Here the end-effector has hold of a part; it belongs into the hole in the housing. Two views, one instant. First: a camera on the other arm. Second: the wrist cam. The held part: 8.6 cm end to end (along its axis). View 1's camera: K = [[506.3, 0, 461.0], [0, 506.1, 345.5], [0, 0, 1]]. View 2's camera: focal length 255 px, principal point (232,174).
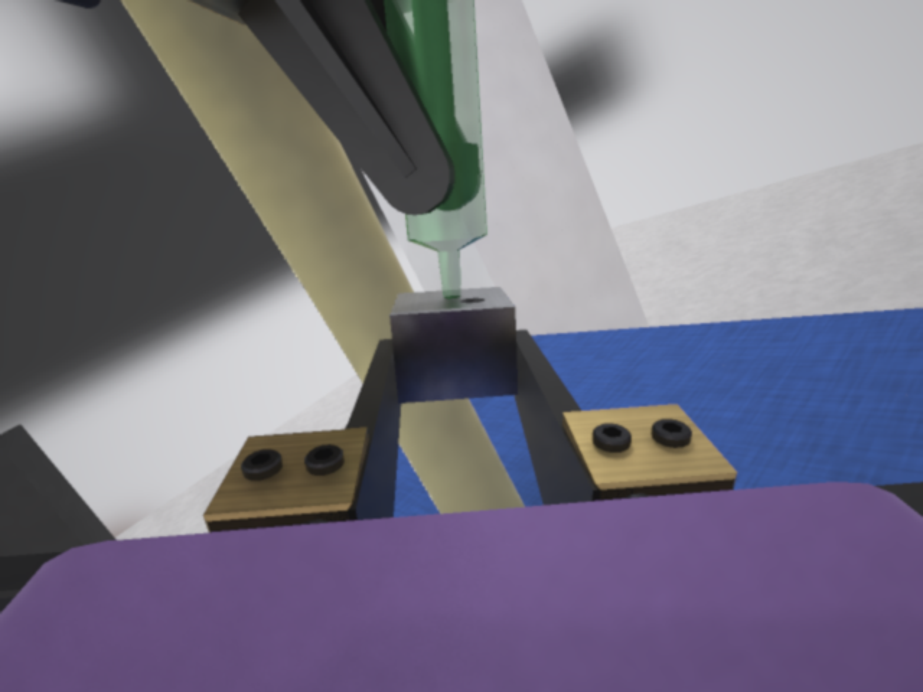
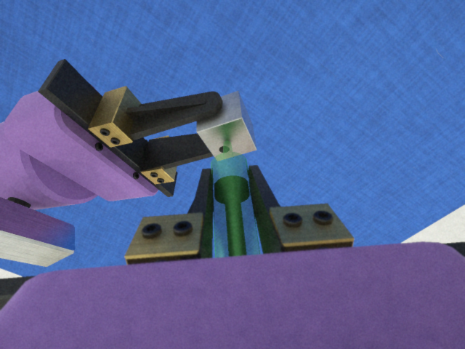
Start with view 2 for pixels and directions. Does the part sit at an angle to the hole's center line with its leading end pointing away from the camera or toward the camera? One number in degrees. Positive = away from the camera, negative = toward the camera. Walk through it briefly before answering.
If it were straight, the part would be seen about 49° from end-on
It's seen about 48° from end-on
Its back end leans 49 - 48 = 1° toward the camera, so its leading end points away from the camera
Answer: 1
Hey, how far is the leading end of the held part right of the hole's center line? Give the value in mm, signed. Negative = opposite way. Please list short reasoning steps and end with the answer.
Leading end at (227,143), hole at (224,149)
Gap along the axis ≈ 0.5 mm
Pushed straight in, it lands at (227,142)
Its miss has a component of 3.4 px right
Scale that way ≈ 1.78 px/mm
Offset = 3.4 / 1.78 = 1.9 mm
Answer: 1.9
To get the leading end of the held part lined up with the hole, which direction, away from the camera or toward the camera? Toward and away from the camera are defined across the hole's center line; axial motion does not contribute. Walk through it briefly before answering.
View 2: leading end at (227,143), hole at (224,149)
View 1: leading end at (452,297), hole at (472,300)
Let g be the gap along the axis, d the offset away from view 2's camera, and s the offset to the right in view 2
s ≈ 1.9 mm
In view 2 it looks -3.2 mm out along the axis: 0.76 g + 0.64 d - 0.01 s = -3.2
In view 1 it looks -4.8 mm across the axis (right is positive): 0.97 d + 0.26 s = -4.8
Solving: g = 0.4 mm, d = -5.5 mm
Answer: Away
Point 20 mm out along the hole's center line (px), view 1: (467,212)
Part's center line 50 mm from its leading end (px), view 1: (434,66)
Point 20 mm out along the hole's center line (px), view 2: (226,178)
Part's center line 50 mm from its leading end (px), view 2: (235,228)
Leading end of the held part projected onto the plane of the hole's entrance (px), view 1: (452,299)
